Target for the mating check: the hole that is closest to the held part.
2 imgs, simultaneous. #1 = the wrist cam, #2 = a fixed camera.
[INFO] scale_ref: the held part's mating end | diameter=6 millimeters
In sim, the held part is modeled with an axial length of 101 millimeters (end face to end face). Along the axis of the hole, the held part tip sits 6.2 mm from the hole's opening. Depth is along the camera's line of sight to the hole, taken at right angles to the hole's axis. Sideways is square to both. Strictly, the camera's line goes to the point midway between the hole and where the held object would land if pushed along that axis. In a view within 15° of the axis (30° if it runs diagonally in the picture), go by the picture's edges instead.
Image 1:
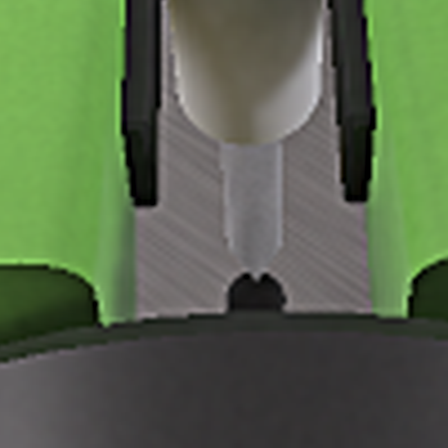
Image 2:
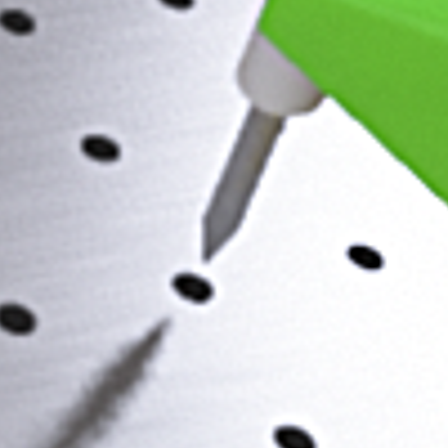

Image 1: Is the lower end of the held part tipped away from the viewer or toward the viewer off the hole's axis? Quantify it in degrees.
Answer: 0°

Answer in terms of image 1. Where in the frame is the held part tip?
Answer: (256, 276)

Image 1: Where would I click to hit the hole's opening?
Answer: (255, 300)

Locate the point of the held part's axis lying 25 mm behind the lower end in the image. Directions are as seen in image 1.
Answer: (251, 163)

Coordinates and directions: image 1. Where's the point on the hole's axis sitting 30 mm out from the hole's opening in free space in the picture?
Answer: (251, 169)

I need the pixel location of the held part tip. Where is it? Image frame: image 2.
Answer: (204, 262)

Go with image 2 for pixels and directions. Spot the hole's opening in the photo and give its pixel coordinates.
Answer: (193, 287)

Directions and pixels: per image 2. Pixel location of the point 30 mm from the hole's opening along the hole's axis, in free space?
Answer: (248, 160)

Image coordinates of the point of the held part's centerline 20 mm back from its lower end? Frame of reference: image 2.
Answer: (241, 177)

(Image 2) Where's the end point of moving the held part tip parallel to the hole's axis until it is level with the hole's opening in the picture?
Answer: (193, 287)

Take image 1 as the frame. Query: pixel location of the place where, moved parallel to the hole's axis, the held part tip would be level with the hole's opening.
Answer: (257, 300)
